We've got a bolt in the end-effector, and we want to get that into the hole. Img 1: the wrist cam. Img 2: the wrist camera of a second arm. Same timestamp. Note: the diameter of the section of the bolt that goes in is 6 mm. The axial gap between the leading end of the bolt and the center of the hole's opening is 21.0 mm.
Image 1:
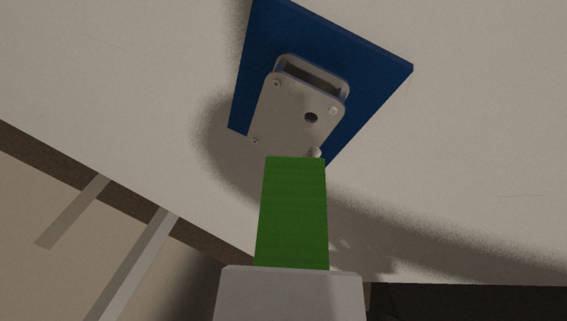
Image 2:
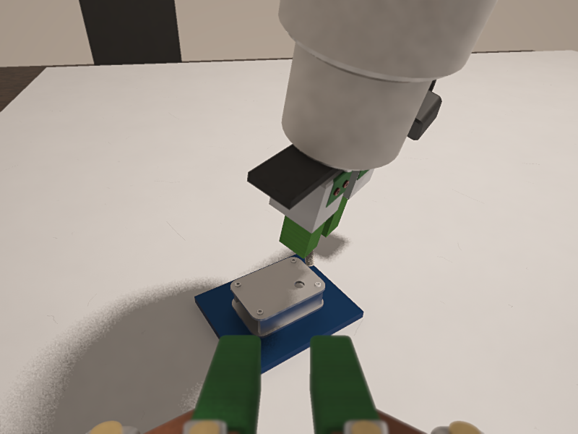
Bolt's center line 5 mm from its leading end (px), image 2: [309, 257]

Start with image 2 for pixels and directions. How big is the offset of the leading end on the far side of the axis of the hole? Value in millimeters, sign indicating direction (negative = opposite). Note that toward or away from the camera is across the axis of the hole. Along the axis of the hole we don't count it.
-2.9

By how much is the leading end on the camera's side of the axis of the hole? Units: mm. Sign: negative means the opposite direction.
2.9
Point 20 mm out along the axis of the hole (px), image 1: [300, 147]
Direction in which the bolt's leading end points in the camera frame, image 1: [0.53, -0.61, 0.59]
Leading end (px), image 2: [310, 264]
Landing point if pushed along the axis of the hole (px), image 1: [324, 119]
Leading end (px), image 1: [315, 151]
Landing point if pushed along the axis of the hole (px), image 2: [308, 288]

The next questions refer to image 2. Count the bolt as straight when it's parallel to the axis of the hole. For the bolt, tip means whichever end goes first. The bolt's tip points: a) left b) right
b

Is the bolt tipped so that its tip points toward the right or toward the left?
Its tip points toward the right.
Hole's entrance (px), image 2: [299, 284]
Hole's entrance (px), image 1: [310, 117]

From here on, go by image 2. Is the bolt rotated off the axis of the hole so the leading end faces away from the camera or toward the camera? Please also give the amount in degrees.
13° toward

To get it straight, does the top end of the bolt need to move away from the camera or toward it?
Toward
